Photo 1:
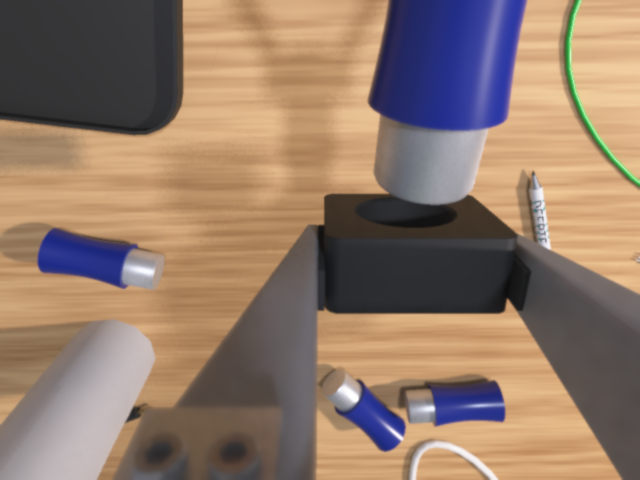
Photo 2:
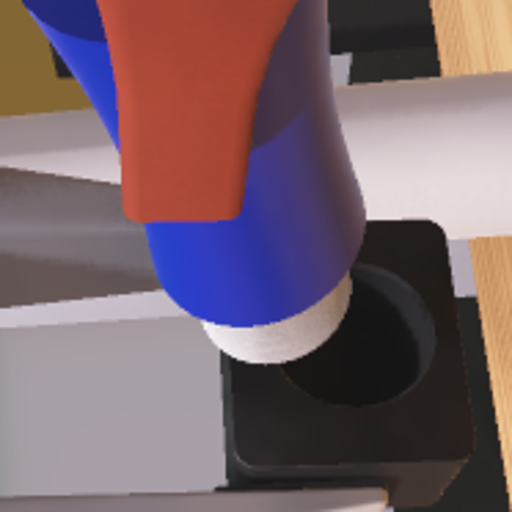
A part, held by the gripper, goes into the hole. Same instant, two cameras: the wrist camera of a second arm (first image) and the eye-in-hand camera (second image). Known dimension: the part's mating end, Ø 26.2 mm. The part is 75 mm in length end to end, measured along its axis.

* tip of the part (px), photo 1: [422, 180]
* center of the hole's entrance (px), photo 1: [405, 210]
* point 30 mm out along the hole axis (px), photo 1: [411, 111]
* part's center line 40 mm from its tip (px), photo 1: [452, 15]
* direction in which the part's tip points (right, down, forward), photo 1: [-0.03, 0.82, 0.57]
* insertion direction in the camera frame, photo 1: [0.00, 0.94, 0.35]
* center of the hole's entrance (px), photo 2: [351, 333]
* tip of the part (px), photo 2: [274, 298]
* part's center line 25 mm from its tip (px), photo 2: [250, 211]
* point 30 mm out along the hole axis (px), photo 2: [386, 231]
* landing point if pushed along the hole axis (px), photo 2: [267, 340]
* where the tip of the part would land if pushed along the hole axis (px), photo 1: [418, 228]

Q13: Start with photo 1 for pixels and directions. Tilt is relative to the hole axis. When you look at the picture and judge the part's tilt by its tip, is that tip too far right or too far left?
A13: The tip is too far left.

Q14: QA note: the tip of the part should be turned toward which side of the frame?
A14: Right

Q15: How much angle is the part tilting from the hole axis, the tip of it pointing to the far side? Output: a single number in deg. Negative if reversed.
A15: 13

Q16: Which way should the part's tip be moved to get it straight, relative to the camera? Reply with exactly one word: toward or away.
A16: toward

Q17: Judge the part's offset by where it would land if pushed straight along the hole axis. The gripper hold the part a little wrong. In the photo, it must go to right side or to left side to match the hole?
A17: Left side

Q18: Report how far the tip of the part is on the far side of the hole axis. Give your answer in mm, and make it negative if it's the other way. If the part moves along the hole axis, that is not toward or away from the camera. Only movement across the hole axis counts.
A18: -15.4

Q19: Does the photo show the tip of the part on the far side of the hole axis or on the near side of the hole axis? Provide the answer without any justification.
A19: near side
